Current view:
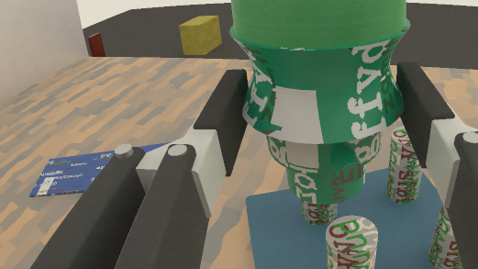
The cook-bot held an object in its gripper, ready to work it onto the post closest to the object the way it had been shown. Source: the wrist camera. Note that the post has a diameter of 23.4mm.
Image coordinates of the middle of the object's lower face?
(326, 178)
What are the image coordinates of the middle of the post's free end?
(351, 233)
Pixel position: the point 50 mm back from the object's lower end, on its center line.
(321, 62)
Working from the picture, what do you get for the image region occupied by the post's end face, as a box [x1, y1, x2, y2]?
[325, 215, 378, 254]
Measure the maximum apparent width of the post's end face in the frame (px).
52 px
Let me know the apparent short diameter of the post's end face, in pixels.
38 px
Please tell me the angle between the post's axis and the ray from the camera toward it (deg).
40°
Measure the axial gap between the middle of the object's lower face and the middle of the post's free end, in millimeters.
29.1 mm
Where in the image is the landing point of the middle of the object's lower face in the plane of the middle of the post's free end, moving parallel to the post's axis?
(328, 225)
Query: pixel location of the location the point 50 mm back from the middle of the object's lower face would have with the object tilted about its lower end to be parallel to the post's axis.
(321, 62)
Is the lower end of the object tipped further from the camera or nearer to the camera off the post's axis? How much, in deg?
0°
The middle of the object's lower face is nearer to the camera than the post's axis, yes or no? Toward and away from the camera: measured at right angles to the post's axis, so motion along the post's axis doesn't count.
No
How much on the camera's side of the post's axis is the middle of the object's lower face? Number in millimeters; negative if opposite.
-5.3
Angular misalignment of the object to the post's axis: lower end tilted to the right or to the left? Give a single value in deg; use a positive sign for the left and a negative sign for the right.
0
